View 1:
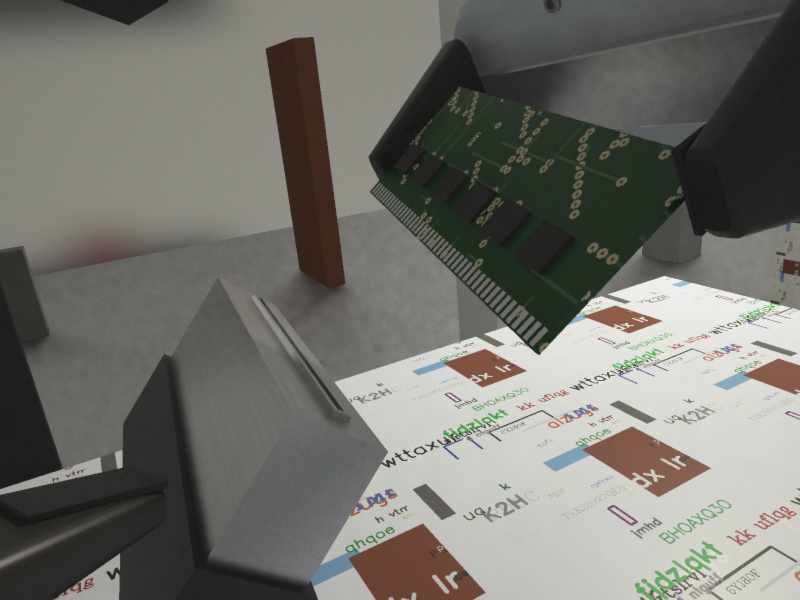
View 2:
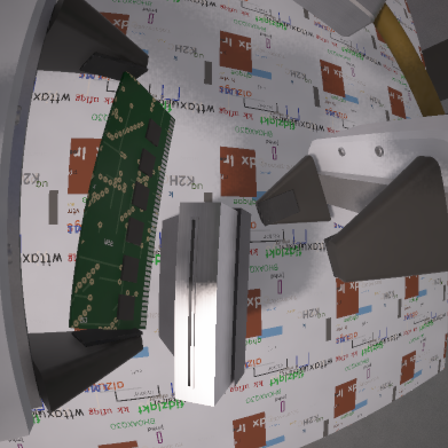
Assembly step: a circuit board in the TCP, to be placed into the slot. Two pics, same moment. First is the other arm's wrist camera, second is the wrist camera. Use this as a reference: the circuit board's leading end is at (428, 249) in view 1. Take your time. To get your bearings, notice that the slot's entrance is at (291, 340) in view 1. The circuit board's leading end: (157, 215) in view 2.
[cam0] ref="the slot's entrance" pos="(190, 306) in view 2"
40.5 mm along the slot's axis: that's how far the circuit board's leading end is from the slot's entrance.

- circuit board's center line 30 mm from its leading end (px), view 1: (521, 145)
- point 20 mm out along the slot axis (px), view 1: (326, 281)
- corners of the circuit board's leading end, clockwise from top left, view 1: (371, 194), (375, 197), (531, 348), (525, 343)
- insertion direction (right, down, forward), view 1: [-0.51, 0.86, 0.03]
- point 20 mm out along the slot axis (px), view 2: (173, 312)
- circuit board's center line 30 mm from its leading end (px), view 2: (109, 190)
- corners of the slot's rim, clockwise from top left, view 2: (192, 222), (195, 222), (191, 383), (187, 383)
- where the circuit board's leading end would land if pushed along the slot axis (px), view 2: (193, 224)
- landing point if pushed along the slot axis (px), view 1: (336, 404)
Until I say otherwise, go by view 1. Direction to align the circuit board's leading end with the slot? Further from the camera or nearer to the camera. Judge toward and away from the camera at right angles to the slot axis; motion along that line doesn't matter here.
further
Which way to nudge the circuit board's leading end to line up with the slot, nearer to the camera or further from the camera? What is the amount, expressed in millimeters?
further, 40 mm
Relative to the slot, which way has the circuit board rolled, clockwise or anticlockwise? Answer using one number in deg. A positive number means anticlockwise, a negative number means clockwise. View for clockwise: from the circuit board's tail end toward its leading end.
2
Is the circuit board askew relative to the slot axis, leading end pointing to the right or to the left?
left
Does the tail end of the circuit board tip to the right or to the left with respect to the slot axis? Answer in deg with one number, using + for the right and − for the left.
10
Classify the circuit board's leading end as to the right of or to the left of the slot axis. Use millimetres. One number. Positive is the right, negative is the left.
18
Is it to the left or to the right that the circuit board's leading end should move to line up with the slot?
left
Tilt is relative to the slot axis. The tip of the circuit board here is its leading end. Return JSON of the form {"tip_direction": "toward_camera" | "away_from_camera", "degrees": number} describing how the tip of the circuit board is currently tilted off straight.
{"tip_direction": "away_from_camera", "degrees": 6}
